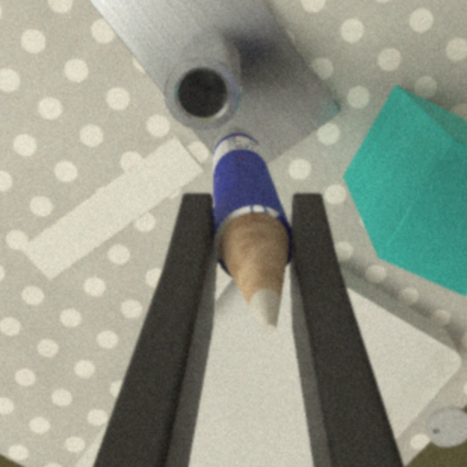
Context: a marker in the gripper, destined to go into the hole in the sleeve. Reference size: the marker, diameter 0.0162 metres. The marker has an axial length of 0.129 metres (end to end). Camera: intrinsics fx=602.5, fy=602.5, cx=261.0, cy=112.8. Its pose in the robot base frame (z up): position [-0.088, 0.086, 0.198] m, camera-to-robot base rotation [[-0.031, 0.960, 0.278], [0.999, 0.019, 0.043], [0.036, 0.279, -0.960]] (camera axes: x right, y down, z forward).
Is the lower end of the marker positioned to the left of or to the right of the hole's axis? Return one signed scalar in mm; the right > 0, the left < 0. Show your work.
Leading end at (236, 149), hole at (202, 95)
Gap along the axis ≈ 7.7 mm
Pushed straight in, it lands at (236, 142)
Its miss has a component of 38.5 px to the right
Scale that way ≈ 2.77 px/mm
Offset = 38.5 / 2.77 = 13.9 mm
Answer: 13.9

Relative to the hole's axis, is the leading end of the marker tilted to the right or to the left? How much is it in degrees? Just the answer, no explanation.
left, 2°

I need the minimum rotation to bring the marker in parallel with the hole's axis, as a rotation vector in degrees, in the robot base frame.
[2, 8, 0]

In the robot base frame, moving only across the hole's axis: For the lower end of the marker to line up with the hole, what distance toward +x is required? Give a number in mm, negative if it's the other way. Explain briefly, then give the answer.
Move to the right ≈ -13.9 mm, along [0.09, 1.00, 0.00]
Move away from the viewer ≈ -16.4 mm, along [1.00, -0.09, 0.00]
x: -13.9 × 0.09 + -16.4 × 1.0 = -17.7 mm
Answer: -17.7

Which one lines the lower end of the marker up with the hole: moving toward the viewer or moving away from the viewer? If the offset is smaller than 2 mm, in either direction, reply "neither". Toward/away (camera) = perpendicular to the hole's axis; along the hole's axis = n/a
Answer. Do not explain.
toward

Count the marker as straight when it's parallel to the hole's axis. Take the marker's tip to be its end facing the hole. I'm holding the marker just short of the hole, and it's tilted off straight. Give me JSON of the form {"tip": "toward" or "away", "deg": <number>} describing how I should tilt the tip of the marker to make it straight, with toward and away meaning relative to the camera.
{"tip": "toward", "deg": 8}

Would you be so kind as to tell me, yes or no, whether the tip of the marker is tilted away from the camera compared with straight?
Yes

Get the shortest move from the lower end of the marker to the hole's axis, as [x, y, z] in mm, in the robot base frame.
[-17.6, -12.4, 0.0]

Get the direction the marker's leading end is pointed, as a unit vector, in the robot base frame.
[0.14, -0.04, -0.99]

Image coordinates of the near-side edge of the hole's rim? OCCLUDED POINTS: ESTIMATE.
(204, 70)

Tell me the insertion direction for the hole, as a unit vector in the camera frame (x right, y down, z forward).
[-0.04, -0.28, 0.96]

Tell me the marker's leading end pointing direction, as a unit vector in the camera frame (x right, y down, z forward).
[-0.08, -0.14, 0.99]

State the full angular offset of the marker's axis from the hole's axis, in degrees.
8°
